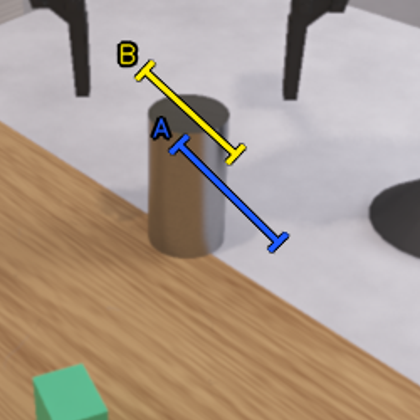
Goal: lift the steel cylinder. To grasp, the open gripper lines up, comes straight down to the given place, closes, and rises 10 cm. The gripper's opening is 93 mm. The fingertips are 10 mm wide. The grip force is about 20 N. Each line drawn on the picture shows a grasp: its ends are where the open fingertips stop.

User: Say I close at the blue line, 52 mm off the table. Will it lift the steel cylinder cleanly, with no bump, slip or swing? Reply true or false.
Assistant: false
